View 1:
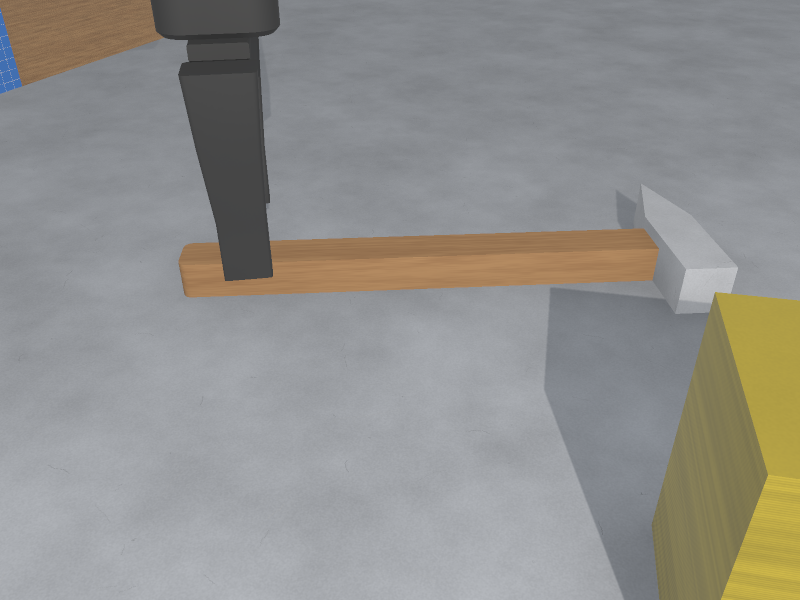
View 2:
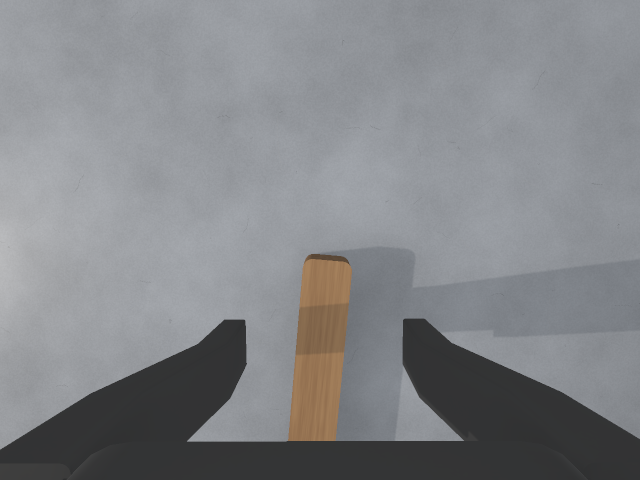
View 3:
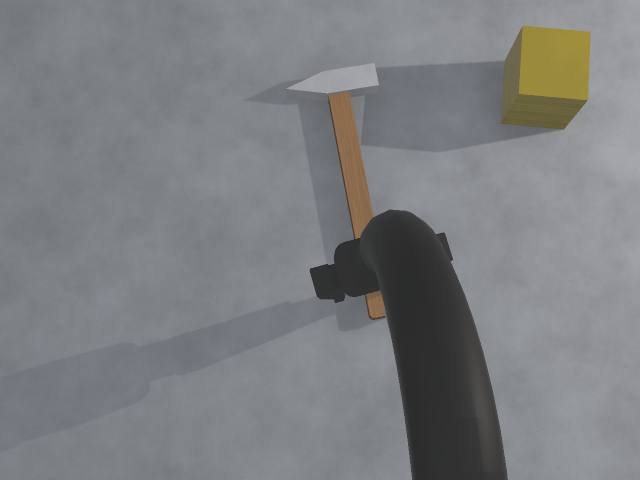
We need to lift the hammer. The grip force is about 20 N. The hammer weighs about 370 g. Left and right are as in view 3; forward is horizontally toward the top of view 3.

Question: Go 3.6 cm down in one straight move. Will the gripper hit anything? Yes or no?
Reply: Yes
